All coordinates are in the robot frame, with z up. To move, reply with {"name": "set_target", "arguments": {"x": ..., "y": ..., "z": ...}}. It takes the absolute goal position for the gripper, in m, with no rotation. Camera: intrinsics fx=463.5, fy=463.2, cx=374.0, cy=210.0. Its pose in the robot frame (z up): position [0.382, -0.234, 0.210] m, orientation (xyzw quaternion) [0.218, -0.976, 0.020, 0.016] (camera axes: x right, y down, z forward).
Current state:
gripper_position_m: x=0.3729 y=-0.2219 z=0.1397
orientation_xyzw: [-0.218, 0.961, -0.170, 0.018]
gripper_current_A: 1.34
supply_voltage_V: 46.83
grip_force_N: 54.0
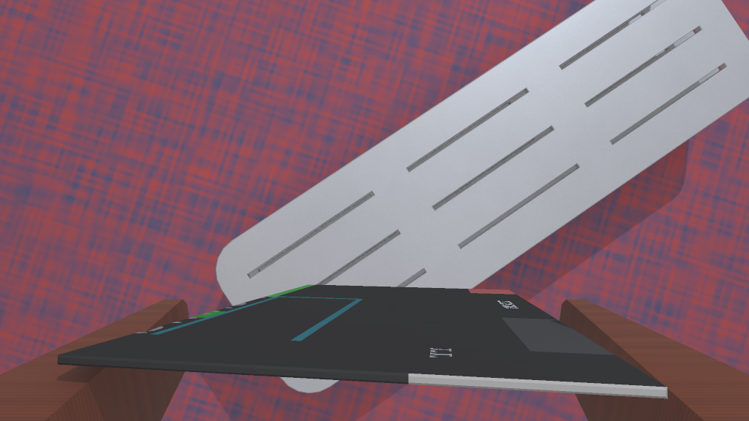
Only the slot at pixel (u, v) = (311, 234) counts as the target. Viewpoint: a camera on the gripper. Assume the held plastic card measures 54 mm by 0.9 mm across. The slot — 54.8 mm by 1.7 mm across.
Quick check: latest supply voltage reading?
46.83 V

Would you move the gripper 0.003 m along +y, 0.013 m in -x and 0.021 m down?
{"name": "set_target", "arguments": {"x": 0.3599, "y": -0.2189, "z": 0.1187}}

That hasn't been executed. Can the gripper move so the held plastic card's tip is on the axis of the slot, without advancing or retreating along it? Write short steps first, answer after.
Now at x=0.3729 y=-0.2219 z=0.1397
Move by x=0.0328 y=0.0003 z=0.0000
x: 0.3729 + 0.0328 = 0.4057
y: -0.2219 + 0.0003 = -0.2216
z: 0.1397 + 0.0000 = 0.1397
Answer: {"name": "set_target", "arguments": {"x": 0.4057, "y": -0.2216, "z": 0.1397}}
